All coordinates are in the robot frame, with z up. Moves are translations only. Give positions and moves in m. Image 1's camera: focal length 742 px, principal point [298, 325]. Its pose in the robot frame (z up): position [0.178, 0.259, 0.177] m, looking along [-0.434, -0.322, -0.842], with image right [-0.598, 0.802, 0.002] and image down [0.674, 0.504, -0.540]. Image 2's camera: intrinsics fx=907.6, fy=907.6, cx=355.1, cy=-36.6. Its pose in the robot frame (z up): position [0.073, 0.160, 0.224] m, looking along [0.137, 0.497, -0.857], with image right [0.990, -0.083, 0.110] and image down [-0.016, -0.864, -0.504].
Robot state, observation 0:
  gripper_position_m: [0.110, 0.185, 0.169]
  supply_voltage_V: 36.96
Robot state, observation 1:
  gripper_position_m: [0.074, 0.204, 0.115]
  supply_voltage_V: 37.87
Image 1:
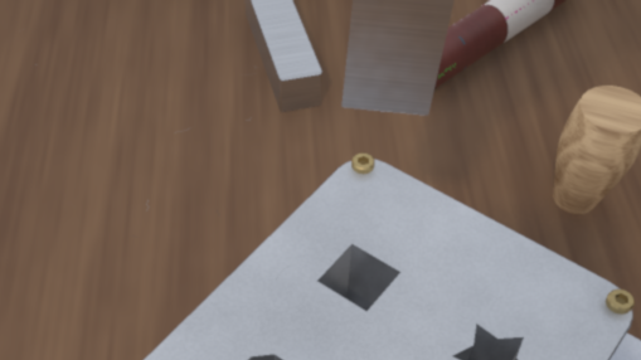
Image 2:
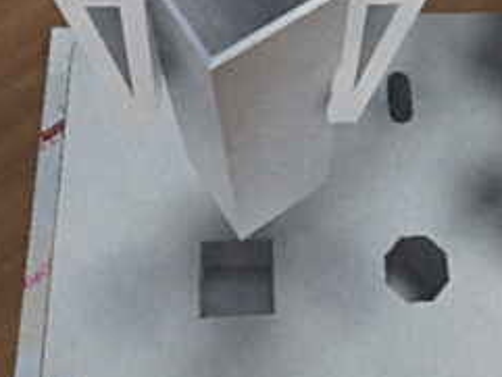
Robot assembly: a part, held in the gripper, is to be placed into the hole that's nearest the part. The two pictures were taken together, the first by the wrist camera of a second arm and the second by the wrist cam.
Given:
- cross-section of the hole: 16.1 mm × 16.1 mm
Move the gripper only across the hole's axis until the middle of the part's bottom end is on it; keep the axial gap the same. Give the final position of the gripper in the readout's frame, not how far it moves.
[0.071, 0.201, 0.115]

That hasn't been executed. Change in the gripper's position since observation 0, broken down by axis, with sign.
[-0.036, 0.019, -0.054]

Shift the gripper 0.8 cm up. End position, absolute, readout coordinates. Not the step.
[0.074, 0.204, 0.123]
